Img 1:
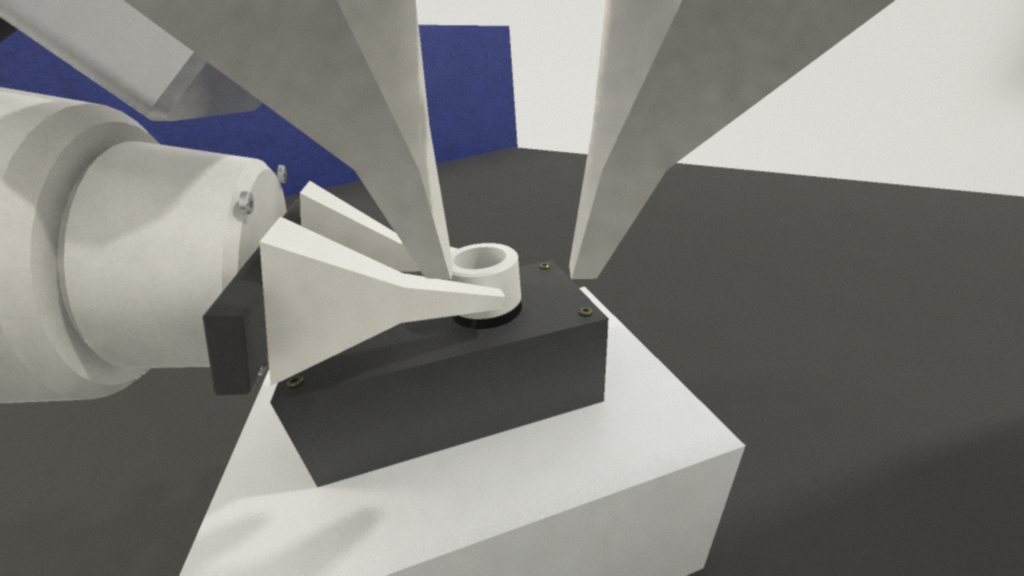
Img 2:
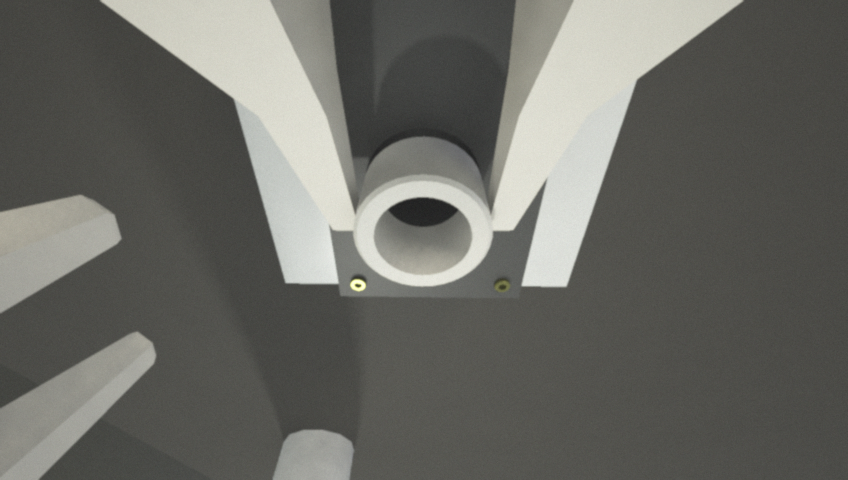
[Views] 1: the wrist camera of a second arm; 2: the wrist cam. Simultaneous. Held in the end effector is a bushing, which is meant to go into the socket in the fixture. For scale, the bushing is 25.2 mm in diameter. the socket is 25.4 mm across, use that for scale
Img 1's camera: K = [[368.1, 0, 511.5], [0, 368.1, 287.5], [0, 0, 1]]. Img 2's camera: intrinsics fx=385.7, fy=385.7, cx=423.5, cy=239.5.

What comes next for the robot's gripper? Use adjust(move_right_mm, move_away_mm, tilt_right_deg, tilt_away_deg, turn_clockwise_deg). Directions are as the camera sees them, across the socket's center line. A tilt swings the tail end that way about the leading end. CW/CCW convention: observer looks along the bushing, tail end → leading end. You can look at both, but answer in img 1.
adjust(0.0, 0.0, 0, 0, 0)
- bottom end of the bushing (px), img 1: [485, 298]
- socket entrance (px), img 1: [486, 308]
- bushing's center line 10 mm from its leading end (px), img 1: [481, 273]
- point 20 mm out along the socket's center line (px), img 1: [479, 257]
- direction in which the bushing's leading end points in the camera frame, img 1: [0.08, 0.87, 0.49]
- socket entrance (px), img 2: [423, 183]
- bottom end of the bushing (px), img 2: [423, 193]
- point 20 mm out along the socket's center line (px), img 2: [423, 239]
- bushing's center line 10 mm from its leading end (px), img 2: [423, 220]
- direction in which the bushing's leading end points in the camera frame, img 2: [0.00, -0.61, 0.79]
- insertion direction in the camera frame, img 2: [0.00, -0.61, 0.79]
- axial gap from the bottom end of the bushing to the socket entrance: 4.1 mm
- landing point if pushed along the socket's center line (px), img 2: [423, 183]
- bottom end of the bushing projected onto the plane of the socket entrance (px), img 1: [486, 308]
